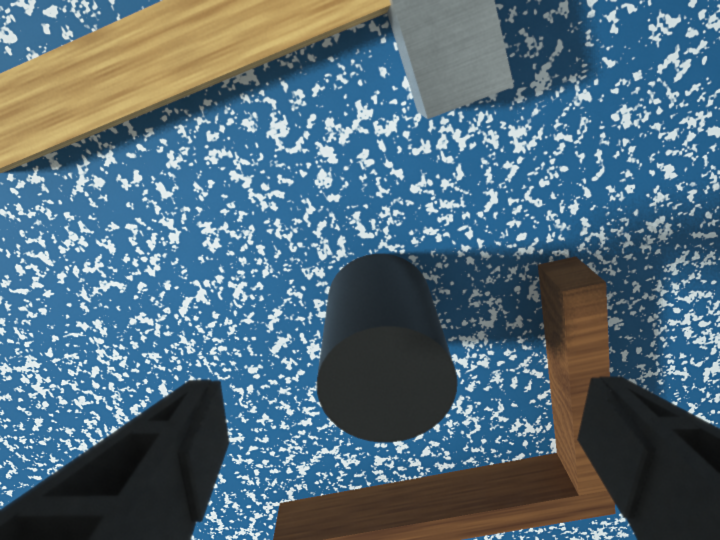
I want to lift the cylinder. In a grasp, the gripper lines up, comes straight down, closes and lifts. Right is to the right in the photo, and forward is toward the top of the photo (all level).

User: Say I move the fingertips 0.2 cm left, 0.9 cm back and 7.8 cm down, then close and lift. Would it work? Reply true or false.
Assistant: true

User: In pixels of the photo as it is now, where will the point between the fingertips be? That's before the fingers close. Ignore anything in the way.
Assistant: (380, 296)

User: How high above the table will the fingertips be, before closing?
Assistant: 2.3 cm

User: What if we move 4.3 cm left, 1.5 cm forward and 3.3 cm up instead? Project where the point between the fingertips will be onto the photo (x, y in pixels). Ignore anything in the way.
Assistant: (143, 479)

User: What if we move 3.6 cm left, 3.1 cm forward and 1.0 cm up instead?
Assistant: (222, 309)

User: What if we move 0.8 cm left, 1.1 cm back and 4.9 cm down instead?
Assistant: (366, 339)

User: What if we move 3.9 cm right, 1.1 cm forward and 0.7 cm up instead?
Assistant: (596, 389)

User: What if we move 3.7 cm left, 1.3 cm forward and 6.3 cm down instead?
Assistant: (280, 258)

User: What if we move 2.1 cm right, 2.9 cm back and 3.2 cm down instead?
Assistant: (457, 417)

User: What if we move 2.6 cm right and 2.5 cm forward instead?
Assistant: (534, 314)

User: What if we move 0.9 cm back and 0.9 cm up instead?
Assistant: (406, 471)
